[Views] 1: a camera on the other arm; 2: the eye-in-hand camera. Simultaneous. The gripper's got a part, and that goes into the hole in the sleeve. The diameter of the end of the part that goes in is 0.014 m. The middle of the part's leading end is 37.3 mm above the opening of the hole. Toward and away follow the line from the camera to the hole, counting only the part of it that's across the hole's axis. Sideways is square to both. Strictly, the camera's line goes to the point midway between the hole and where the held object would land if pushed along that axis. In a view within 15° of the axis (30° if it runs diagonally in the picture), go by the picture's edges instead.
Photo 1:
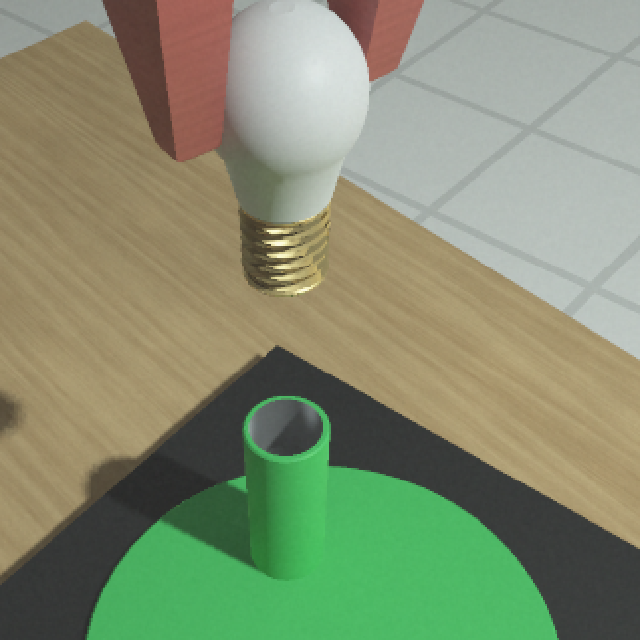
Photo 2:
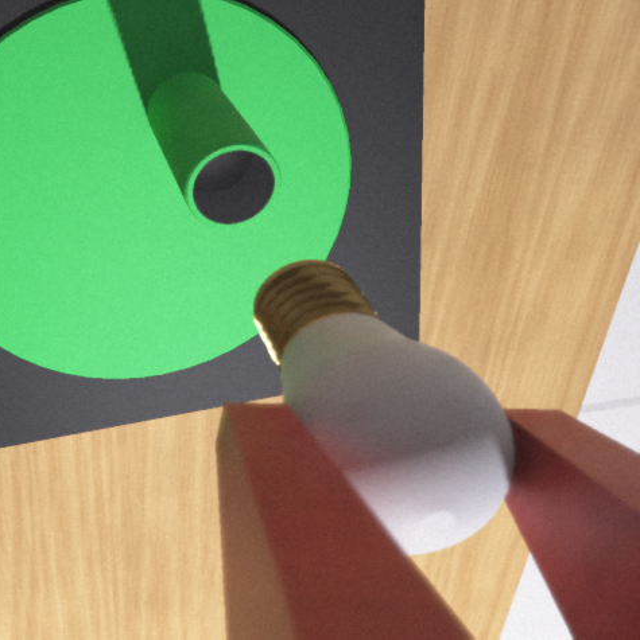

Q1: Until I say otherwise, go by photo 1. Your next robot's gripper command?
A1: It's lined up and straight, so guide it straight in.
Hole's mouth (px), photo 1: [285, 426]
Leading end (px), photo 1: [284, 270]
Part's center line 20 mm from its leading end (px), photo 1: [283, 155]
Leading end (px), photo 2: [301, 300]
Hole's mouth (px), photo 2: [233, 188]
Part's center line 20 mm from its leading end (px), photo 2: [357, 391]
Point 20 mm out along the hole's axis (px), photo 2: [265, 241]
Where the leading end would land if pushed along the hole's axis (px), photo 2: [233, 188]
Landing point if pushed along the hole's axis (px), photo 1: [286, 427]
